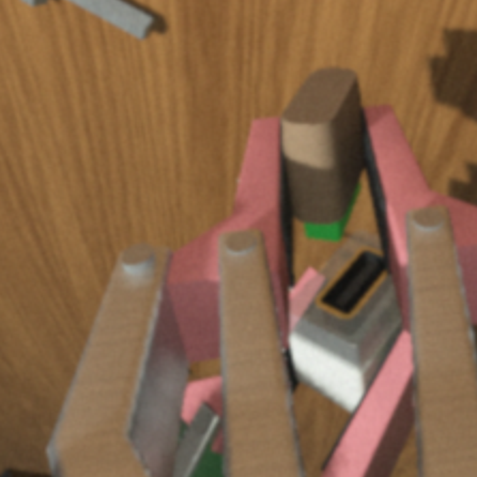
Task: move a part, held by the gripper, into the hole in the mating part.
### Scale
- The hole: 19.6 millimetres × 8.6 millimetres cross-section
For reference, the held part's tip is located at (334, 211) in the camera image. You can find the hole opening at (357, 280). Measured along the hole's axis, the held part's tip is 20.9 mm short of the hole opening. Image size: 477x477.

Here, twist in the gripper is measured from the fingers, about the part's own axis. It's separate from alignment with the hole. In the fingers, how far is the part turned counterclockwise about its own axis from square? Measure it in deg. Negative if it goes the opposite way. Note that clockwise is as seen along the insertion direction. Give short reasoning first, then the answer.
Across its tip, its midline runs from (317, 209) to (352, 213)
Square in the fingers, that would run from (316, 213) to (352, 209)
So it's rolled about 20° clockwise
So: -20
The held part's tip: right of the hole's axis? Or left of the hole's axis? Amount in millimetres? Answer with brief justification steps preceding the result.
Tip at (334, 211), hole at (357, 280)
Gap along the axis ≈ 20.9 mm
Pushed straight in, it lands at (344, 282)
Its miss has a component of 13.1 px left
Scale that way ≈ 4.23 px/mm
Offset = 13.1 / 4.23 = 3.1 mm
So: 3.1 mm left
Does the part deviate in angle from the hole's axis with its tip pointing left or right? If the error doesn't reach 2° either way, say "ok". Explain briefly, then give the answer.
Tip at (334, 211)
20 mm back along its center line: (326, 134)
If it were straight, that would be at (324, 134)
The difference has a component of 1.6 px right
At about 4.81 px/mm, that's 1.6 / 4.81 = 0.3 mm
Its rear end leans asin(0.3 / 20) = 1° that way, so its tip points left
So: ok
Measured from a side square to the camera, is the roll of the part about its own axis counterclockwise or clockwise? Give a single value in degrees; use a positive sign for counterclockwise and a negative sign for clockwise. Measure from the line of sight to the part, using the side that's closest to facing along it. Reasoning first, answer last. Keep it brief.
Across its tip, its midline runs from (317, 209) to (352, 213)
Square to the camera, that would run from (316, 213) to (352, 209)
So it's rolled about 20° clockwise
So: -20
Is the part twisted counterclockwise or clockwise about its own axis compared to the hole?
Counterclockwise
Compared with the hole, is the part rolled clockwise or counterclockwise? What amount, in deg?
20° counterclockwise
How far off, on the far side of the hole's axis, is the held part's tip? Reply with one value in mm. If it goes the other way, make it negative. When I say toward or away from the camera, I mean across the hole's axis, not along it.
-0.2
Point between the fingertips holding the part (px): (325, 144)
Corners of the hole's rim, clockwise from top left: (364, 248), (393, 260), (348, 316), (317, 301)
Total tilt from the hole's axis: 1°
